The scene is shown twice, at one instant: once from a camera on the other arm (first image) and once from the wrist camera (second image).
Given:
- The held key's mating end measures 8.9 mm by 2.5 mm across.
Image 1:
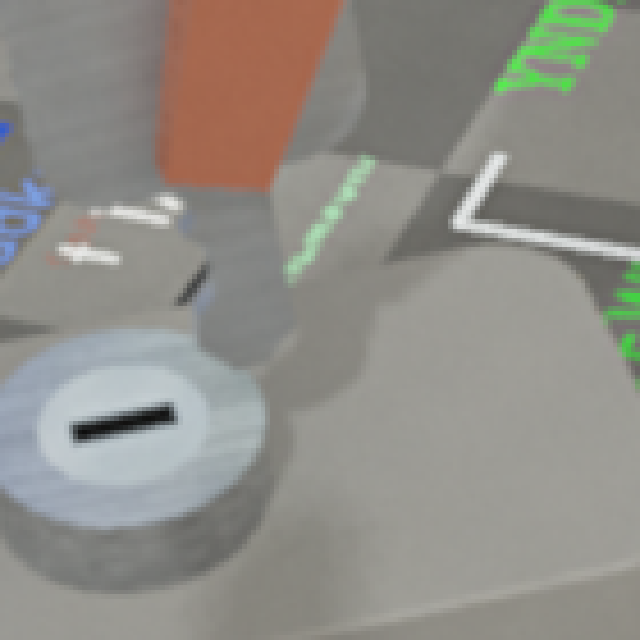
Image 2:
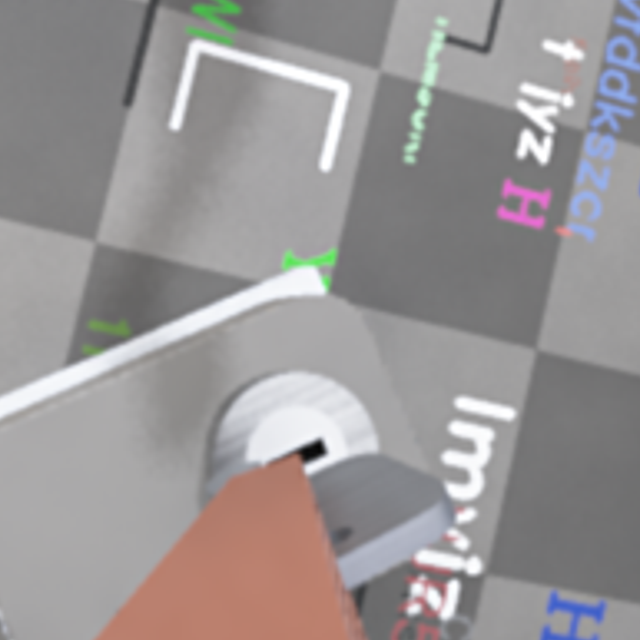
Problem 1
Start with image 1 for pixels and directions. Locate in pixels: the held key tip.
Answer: [249, 358]

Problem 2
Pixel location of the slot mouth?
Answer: [123, 423]

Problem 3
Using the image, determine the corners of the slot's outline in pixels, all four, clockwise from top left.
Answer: [67, 423], [172, 401], [179, 424], [73, 446]

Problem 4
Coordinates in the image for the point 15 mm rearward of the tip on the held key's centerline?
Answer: [217, 210]

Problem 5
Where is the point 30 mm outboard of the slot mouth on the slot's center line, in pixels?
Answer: [89, 149]

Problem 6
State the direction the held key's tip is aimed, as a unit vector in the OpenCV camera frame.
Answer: [0.19, 0.90, 0.40]

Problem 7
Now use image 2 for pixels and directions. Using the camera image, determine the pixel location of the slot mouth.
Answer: [297, 458]

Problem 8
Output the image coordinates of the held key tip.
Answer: [229, 477]

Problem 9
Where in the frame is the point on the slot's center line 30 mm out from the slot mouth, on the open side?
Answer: [353, 480]

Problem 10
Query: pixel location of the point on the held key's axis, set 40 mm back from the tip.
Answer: [339, 548]

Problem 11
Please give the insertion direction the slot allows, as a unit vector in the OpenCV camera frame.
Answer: [-0.23, 0.10, 0.97]

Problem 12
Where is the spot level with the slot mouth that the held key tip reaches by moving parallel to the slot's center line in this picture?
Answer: [220, 472]

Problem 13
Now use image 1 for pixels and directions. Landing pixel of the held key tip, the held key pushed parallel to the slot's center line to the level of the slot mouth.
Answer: [254, 420]

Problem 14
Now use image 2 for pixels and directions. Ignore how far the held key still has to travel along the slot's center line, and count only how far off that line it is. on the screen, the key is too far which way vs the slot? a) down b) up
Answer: a

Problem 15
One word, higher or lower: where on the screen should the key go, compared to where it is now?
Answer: higher

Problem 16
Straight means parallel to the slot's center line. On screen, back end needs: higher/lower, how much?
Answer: Higher, 6°

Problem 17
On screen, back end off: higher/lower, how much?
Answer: Lower, 6°

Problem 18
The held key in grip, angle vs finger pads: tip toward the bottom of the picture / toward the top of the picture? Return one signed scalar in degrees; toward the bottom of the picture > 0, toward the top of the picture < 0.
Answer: 0

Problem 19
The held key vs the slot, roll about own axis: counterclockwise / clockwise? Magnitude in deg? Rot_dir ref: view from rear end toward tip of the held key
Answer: 0°

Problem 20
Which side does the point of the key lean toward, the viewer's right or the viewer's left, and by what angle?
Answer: The viewer's left, 7°
